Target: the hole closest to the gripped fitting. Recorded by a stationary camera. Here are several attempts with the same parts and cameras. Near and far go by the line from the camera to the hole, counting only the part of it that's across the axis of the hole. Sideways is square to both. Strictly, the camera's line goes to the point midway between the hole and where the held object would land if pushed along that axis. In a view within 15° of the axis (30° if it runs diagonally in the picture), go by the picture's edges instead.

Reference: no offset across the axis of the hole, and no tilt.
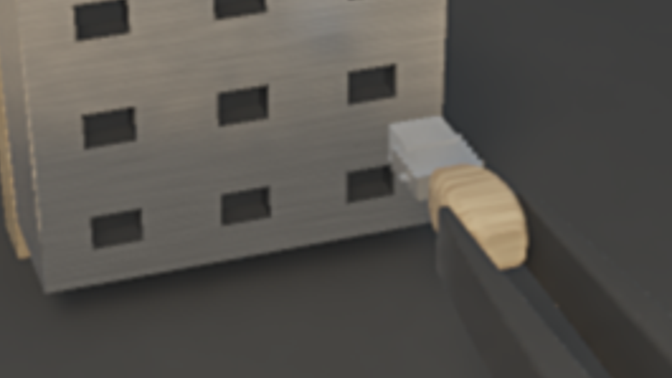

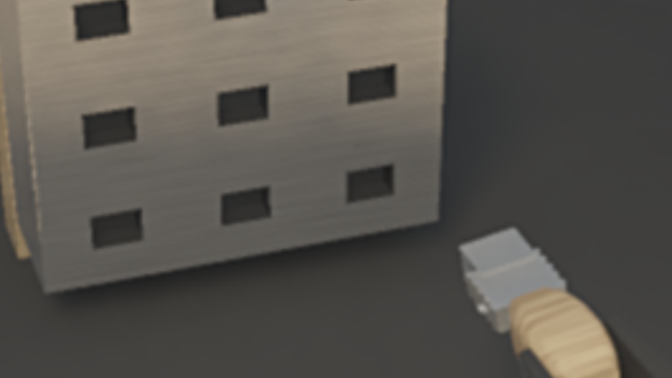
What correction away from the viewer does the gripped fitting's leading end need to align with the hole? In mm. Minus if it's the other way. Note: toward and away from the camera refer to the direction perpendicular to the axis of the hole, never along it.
-4.3

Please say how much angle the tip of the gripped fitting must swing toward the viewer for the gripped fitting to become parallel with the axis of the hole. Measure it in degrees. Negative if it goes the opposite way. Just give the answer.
0.0

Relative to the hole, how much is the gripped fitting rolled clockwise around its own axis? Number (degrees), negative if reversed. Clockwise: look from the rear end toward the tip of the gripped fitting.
-10.1

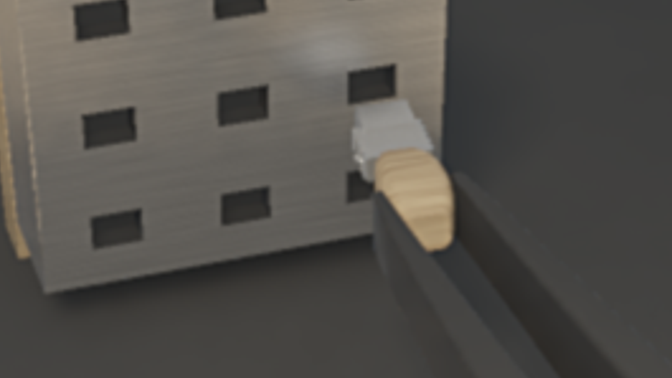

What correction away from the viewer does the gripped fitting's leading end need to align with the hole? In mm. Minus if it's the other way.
-2.1

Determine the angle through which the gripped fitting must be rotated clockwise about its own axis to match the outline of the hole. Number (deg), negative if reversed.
+3.3

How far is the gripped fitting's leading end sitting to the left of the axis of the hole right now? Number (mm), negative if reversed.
+3.3
